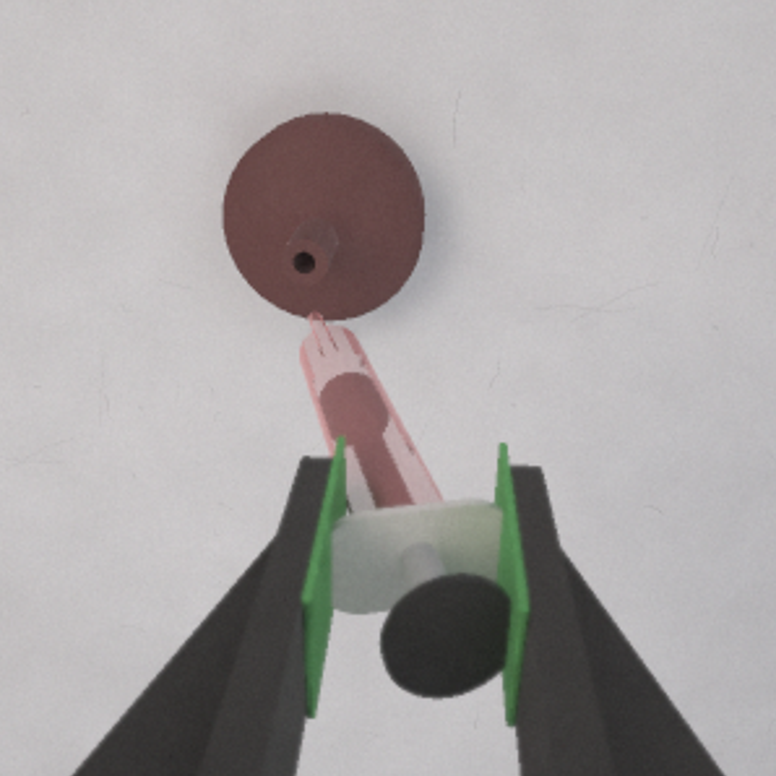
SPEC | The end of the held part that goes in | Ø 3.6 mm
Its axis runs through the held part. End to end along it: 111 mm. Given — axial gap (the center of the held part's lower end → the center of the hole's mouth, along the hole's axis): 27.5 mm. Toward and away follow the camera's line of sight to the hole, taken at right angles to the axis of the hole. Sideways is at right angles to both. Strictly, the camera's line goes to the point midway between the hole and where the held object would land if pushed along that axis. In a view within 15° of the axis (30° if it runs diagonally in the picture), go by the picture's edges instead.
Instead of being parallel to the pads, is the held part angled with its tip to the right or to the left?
Left
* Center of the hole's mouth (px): [304, 262]

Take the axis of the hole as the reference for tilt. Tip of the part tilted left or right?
Left

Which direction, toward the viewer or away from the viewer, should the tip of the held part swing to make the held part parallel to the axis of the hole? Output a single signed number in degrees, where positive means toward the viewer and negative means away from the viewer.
9
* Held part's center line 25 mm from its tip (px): [331, 355]

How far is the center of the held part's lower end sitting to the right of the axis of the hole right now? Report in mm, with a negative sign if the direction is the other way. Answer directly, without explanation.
7.5

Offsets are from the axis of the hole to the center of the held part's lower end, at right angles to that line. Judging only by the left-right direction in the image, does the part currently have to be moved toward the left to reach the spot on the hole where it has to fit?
Yes
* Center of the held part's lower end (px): [314, 317]
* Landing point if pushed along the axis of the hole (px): [329, 279]

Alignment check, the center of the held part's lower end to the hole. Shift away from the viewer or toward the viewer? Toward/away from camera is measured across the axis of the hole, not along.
Toward

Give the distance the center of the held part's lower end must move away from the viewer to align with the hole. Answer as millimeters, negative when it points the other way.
-1.2
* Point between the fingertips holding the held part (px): [420, 491]
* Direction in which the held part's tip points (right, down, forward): [-0.24, -0.39, 0.89]
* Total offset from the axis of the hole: 7.6 mm
